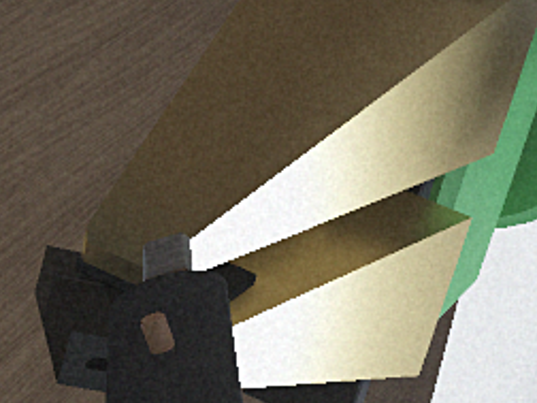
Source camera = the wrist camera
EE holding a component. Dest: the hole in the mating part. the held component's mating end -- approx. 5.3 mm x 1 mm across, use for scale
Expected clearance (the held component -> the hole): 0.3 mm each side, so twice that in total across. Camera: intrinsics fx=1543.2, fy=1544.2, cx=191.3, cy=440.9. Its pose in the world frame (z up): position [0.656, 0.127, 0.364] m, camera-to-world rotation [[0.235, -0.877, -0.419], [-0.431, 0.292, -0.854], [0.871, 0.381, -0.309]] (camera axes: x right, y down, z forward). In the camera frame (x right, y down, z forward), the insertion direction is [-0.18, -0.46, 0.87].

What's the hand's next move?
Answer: Tilt the component's tail end 8 degrees to the right and 3 degrees further from the camera, pivoting on its tip. Twist it 34 degrees clockwise, as seen from its tail end. Move the component 10.6 mm to the left and 15.8 mm further from the camera. Then push it straight in.
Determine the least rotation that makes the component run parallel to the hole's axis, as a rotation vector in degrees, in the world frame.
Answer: [9, 1, -1]
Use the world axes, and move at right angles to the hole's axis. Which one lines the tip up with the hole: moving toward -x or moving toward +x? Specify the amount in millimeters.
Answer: 19.0 mm -x
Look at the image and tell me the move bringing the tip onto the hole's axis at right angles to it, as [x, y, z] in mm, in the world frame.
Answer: [-19.0, 0.2, -0.3]
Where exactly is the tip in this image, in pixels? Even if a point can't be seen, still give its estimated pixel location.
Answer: (164, 241)
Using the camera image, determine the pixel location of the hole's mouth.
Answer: (110, 366)
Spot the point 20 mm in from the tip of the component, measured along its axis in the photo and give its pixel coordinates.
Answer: (168, 316)
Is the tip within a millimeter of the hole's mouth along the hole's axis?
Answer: no
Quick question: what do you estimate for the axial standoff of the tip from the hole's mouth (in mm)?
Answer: 9.3
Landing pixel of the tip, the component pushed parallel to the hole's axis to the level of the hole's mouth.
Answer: (150, 212)
